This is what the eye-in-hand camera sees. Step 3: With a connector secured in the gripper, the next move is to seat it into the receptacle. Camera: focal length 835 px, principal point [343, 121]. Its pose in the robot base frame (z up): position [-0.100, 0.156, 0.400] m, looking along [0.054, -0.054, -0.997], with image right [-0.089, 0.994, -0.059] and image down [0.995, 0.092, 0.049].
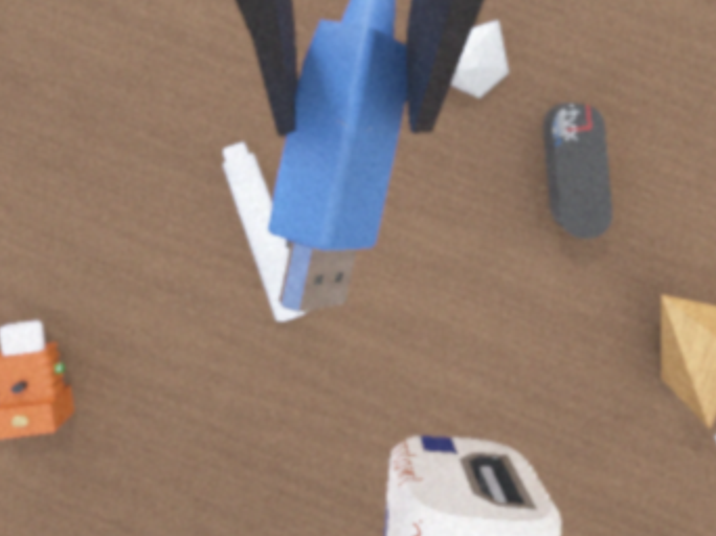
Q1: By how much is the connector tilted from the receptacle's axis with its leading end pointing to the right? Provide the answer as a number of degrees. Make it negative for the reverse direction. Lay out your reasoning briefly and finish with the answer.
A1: Leading end at [308, 304]
30 mm back along its center line: [353, 93]
If it were straight, that would be at [328, 89]
The difference has a component of 25.2 px to the right
At about 7.12 px/mm, that's 25.2 / 7.12 = 3.5 mm
Its back end leans asin(3.5 / 30) = 7° that way, so its leading end points to the left
=> -7

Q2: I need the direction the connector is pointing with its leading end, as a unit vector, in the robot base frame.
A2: [0.99, -0.12, 0.08]

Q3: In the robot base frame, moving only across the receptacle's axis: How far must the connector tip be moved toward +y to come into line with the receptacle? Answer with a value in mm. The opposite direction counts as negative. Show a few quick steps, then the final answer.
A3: Move to the right ≈ 26.7 mm, along [0.00, 1.00, 0.04]
Move away from the viewer ≈ -5.5 mm, along [0.06, 0.04, -1.00]
y: 26.7 × 1.0 + -5.5 × 0.04 = 26.5 mm
=> 26.5

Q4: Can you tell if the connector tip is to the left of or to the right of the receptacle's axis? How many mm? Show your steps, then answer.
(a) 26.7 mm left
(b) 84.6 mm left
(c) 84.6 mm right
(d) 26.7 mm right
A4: Leading end at [308, 304], receptacle at [493, 478]
Gap along the axis ≈ 18.5 mm
Pushed straight in, it lands at [296, 436]
Its miss has a component of 200.0 px to the left
Scale that way ≈ 7.48 px/mm
Offset = 200.0 / 7.48 = 26.7 mm
=> a

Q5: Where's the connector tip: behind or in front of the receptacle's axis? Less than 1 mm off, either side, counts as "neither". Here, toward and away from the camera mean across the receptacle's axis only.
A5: Behind

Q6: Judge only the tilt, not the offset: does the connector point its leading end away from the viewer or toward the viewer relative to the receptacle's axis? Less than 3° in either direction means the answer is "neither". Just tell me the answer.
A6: neither

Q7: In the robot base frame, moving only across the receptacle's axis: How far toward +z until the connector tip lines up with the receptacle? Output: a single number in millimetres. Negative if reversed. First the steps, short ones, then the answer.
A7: Move to the right ≈ 26.7 mm, along [0.00, 1.00, 0.04]
Move away from the viewer ≈ -5.5 mm, along [0.06, 0.04, -1.00]
z: 26.7 × 0.04 + -5.5 × -1.0 = 6.6 mm
=> 6.6

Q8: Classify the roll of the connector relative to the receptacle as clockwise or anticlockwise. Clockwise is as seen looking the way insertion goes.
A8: Clockwise

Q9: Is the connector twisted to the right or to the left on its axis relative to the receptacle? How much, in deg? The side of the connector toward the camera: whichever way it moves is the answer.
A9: 28° left

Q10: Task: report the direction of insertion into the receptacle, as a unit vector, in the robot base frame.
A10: [1.00, 0.00, 0.06]
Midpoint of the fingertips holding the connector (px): [352, 96]
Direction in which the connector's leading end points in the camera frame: [-0.21, 0.98, -0.02]
